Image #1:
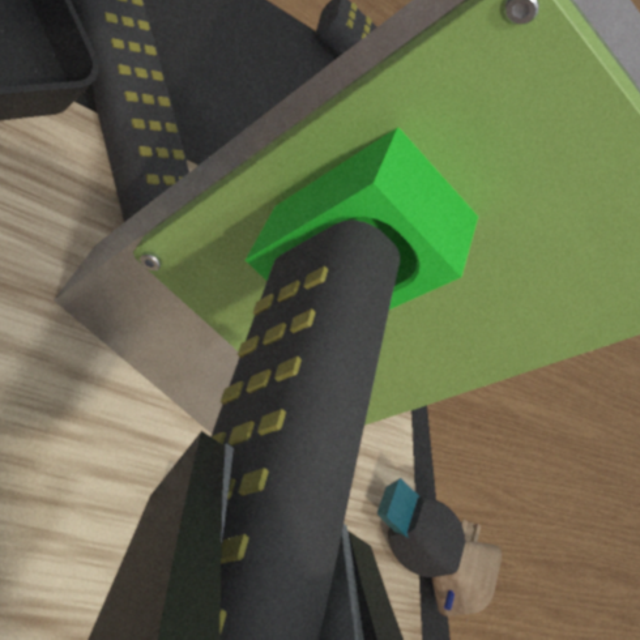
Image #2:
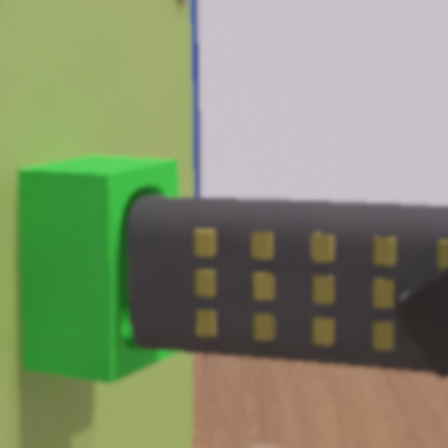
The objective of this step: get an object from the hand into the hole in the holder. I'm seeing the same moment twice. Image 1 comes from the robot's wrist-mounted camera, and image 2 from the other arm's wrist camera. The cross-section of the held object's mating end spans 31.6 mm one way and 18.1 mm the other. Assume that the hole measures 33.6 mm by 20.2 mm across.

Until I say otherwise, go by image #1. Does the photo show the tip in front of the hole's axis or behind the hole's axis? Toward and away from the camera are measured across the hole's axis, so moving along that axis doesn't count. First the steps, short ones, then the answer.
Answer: Image #1: tip at (334, 263), hole at (347, 268)
Image #2: tip at (146, 272), hole at (146, 268)
Let g be the gap along the axis, d the offset away from image #1's camera, and s the offset to the right in image #1
s ≈ -3.2 mm
In image #1 it looks 0.1 mm out along the axis: 0.71 g + 0.71 d + 0.01 s = 0.1
In image #2 it looks 0.8 mm across the axis (down is positive): 0.74 d - 0.67 s = 0.8
Solving: g = 2.0 mm, d = -1.8 mm
Answer: in front
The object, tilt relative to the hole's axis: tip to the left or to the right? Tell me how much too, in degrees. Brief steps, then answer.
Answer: Tip at (334, 263)
50 mm back along its center line: (281, 446)
If it were straight, that would be at (257, 436)
The difference has a component of 25.8 px to the right
At about 5.36 px/mm, that's 25.8 / 5.36 = 4.8 mm
Its back end leans asin(4.8 / 50) = 6° that way, so its tip points to the left
Answer: left, 6 deg
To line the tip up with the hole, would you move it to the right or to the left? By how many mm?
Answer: right, 3.2 mm
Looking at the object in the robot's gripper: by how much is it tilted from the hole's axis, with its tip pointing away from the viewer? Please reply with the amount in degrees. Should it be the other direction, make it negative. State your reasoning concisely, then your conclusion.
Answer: If it were straight, the object would be seen about 45° from end-on
It's seen about 46° from end-on
Its back end leans 46 - 45 = 1° away from the viewer, so its tip points toward the viewer
Answer: -1
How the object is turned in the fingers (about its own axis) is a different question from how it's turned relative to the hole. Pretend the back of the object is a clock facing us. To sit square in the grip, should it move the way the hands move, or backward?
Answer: It should move backward, 14°.
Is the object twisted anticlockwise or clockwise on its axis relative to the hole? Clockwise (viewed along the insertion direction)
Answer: clockwise
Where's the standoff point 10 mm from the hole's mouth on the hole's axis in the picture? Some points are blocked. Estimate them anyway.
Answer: (335, 297)
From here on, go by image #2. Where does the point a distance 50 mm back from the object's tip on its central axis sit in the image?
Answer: (381, 285)
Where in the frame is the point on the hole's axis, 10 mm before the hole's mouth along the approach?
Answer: (188, 273)
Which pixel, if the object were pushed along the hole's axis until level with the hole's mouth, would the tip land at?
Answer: (137, 271)
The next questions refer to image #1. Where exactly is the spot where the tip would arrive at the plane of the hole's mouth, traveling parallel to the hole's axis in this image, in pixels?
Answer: (336, 257)
